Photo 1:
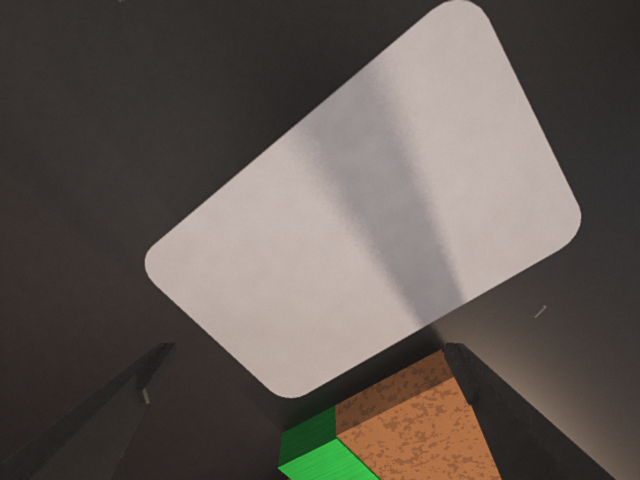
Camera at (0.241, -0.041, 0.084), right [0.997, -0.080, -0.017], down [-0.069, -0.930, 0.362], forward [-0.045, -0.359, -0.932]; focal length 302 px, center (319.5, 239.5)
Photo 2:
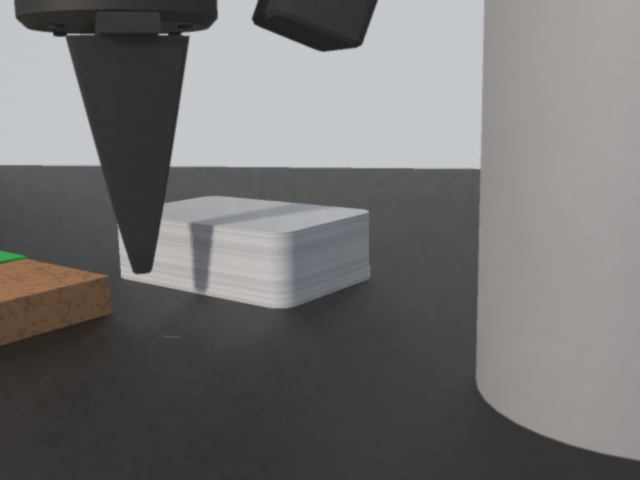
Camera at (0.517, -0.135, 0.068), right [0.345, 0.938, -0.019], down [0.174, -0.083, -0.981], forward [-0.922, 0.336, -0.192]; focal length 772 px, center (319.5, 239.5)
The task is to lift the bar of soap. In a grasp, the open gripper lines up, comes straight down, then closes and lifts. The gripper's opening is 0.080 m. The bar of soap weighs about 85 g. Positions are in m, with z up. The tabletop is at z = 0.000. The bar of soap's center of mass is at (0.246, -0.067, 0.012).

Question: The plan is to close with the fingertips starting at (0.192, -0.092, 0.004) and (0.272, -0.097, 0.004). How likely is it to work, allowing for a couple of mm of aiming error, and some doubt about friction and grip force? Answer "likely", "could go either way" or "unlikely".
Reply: unlikely
